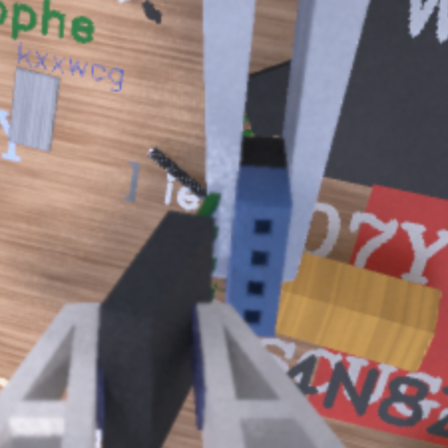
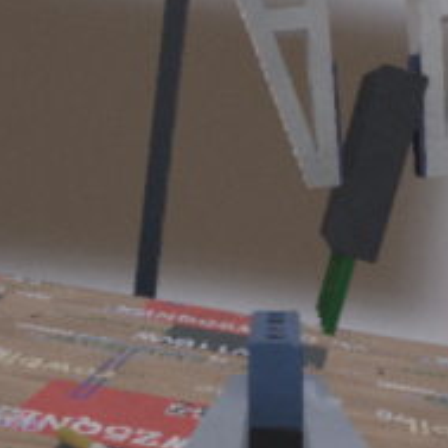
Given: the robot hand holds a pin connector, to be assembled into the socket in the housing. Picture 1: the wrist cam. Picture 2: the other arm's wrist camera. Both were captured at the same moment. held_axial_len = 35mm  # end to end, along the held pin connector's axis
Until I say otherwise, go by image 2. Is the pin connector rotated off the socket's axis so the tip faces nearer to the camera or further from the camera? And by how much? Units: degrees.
0 degrees
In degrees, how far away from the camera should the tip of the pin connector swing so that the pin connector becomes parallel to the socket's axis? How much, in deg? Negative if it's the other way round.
0
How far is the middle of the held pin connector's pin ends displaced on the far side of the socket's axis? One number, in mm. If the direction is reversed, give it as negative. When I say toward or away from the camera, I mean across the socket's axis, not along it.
-5
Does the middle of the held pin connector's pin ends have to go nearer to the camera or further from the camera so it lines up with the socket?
further
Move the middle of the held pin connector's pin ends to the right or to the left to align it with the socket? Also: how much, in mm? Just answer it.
7 mm left
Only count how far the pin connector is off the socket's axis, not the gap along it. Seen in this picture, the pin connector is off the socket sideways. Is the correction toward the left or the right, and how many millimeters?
Toward the left, 7 mm
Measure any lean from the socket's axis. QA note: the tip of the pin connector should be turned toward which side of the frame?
Right
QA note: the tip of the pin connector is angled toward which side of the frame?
Left
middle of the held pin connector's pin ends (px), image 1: (212, 246)
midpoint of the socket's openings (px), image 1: (257, 274)
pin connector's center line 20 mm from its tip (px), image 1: (167, 322)
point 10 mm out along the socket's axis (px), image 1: (259, 312)
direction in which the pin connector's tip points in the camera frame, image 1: [0.33, -0.52, 0.79]
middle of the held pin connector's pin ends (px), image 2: (324, 321)
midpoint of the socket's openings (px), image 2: (275, 324)
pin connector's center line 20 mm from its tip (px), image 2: (362, 184)
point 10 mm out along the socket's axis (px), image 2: (275, 257)
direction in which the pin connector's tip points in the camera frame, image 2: [-0.26, 0.95, 0.17]
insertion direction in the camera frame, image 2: [0.00, 0.98, 0.17]
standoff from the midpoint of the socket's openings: 2 mm
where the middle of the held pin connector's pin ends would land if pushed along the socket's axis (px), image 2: (324, 332)
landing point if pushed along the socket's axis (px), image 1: (212, 241)
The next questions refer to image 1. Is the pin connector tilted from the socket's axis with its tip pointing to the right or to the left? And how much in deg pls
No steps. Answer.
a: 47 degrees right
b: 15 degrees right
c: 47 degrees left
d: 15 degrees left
b
